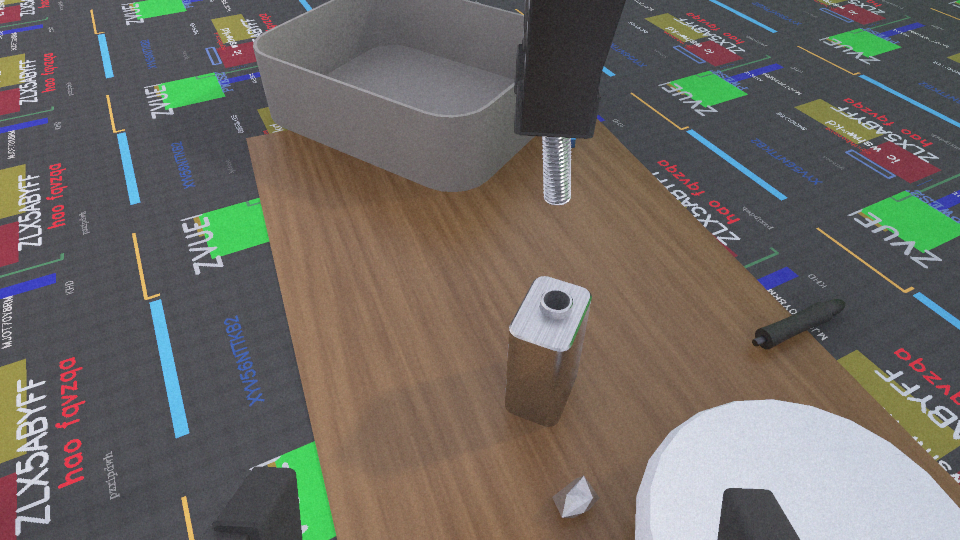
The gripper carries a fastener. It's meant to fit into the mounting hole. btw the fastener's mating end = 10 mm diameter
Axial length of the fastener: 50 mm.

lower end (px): [557, 198]
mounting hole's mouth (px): [556, 300]
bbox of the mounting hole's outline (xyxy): [543, 290, 570, 309]
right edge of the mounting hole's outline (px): [570, 301]
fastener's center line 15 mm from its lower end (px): [557, 163]
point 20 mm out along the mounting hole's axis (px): [561, 266]
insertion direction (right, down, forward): [-0.01, 0.71, 0.70]
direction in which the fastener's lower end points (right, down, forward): [0.09, 0.74, 0.67]
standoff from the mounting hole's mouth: 55.9 mm
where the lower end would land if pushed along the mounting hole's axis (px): [545, 301]
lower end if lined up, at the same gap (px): [570, 197]
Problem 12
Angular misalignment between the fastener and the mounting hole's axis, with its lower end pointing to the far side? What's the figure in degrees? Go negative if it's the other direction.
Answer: -2
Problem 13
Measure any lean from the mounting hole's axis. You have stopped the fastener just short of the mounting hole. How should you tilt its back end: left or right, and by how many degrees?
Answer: Right, 6°
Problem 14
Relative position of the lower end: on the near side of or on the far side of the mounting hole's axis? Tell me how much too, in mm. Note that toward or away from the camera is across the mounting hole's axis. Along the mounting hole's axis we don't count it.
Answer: near side, 1.6 mm
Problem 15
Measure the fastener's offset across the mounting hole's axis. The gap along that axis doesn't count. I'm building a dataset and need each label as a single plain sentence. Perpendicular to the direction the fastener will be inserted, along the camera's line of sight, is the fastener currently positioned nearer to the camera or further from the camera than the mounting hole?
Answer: It is positioned nearer to the camera.
